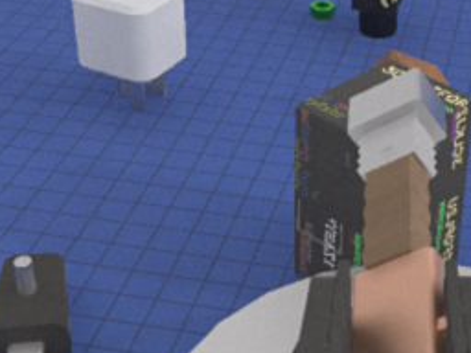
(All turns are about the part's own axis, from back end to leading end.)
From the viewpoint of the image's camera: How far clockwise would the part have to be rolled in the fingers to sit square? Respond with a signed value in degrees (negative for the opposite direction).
30.8

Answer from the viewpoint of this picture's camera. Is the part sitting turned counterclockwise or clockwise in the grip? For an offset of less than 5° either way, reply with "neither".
counterclockwise

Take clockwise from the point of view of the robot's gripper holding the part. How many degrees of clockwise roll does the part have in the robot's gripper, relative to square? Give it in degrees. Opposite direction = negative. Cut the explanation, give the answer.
-30.8

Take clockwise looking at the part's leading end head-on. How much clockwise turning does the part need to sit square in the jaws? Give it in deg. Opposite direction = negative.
-30.8
